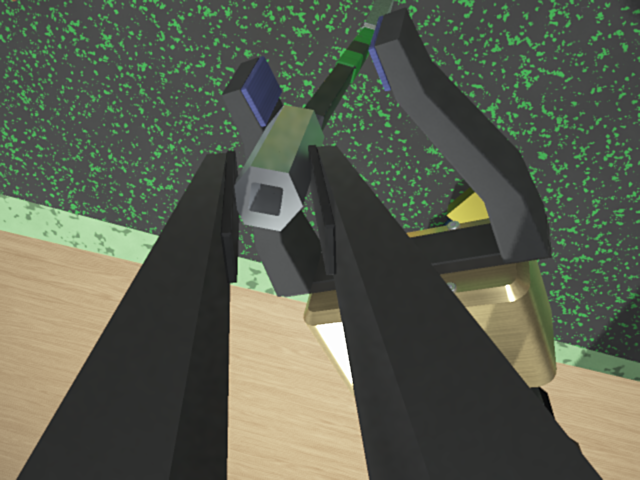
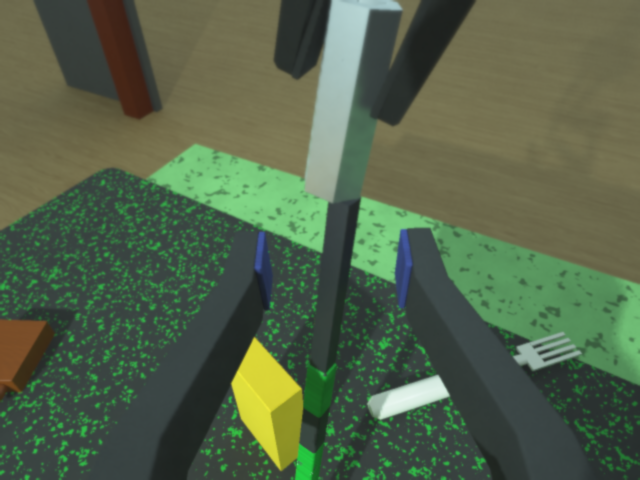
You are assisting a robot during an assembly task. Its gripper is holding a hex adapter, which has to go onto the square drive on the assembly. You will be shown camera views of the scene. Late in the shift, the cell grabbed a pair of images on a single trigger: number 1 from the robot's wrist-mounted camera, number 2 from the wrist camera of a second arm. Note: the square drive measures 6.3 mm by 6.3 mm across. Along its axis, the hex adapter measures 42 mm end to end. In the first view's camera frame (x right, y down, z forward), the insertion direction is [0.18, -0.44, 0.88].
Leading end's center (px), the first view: (295, 131)
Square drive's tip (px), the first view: (310, 124)
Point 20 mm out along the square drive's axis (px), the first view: (293, 148)
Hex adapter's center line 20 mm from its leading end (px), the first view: (283, 159)
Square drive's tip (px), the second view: (345, 197)
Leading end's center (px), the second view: (331, 187)
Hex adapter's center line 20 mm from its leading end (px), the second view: (345, 110)
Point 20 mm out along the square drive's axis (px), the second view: (355, 120)
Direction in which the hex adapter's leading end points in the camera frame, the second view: [-0.14, 0.79, 0.59]
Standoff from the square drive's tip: 2.5 mm
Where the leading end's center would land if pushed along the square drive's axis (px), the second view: (330, 196)
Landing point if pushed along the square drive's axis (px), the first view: (297, 128)
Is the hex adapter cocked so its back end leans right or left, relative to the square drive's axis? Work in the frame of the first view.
Right
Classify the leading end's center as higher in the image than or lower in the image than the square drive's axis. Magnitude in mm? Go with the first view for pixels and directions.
Lower, 1.4 mm
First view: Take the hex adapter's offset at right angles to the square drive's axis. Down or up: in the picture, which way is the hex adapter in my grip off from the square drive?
down
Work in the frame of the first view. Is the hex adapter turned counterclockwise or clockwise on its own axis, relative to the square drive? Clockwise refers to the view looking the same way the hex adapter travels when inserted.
Counterclockwise
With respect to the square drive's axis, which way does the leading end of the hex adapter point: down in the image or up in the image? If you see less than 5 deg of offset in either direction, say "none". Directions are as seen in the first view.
none
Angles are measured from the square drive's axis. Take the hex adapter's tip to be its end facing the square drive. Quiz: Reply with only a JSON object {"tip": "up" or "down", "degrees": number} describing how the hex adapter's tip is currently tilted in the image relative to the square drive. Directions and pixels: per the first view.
{"tip": "up", "degrees": 1.5}
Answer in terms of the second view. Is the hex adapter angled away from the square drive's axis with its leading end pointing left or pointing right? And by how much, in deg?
Left, 3.4 deg
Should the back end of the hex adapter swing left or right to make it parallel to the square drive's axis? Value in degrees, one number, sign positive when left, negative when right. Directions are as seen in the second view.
3.4
